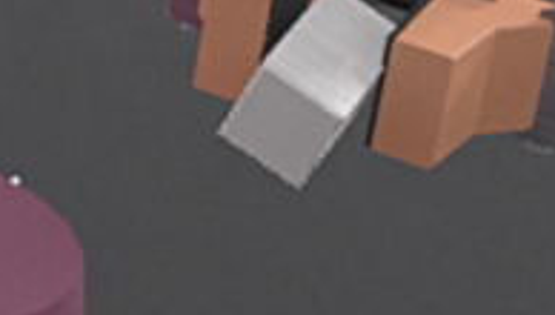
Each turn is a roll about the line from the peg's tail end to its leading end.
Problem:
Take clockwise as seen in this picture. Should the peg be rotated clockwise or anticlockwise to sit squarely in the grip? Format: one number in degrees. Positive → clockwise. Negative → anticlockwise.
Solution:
-19
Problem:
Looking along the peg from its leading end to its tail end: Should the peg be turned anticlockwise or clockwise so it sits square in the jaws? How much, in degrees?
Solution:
19° anticlockwise
